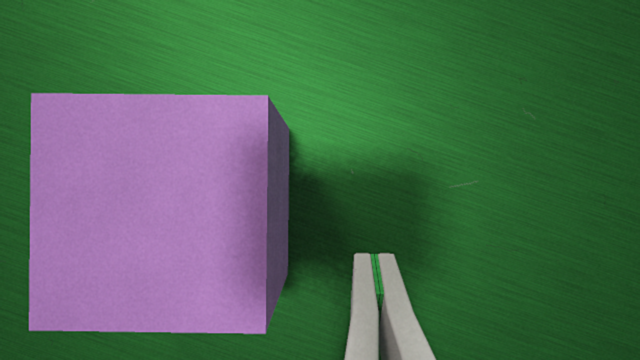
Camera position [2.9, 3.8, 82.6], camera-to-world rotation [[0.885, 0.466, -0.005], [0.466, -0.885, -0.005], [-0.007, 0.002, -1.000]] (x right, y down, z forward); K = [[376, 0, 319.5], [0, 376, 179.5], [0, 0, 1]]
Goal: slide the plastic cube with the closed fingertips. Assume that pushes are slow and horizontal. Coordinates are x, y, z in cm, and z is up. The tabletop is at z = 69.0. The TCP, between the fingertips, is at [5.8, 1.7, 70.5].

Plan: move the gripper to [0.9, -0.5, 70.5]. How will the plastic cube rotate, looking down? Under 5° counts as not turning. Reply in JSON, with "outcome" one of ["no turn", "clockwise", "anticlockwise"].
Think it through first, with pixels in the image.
The push goes from [371, 277] to [205, 268].
In the image, it goes mostly left.
The center of mass is at [190, 205]. Projected to the push's height, it's at [202, 202].
The push's line passes below the center of mass.
Pushing left, below the center of mass, turns it clockwise.
Answer: {"outcome": "clockwise"}
